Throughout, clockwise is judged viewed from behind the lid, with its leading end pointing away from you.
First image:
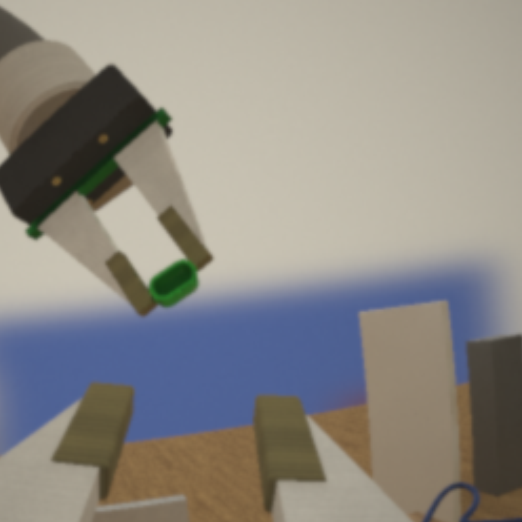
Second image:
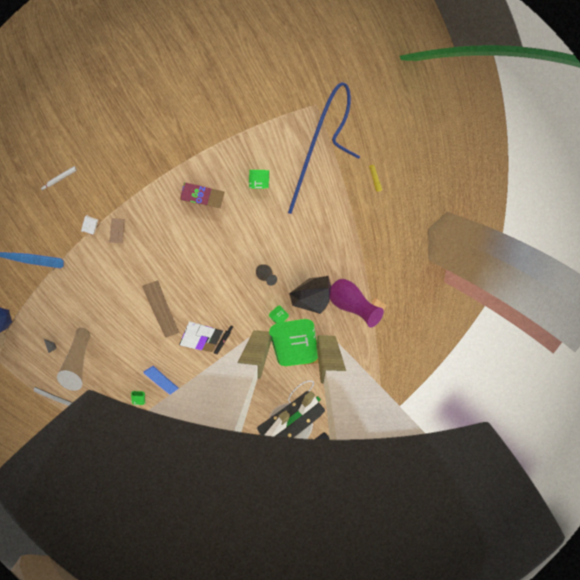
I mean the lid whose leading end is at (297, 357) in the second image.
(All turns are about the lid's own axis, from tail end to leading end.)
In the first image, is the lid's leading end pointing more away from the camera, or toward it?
Toward
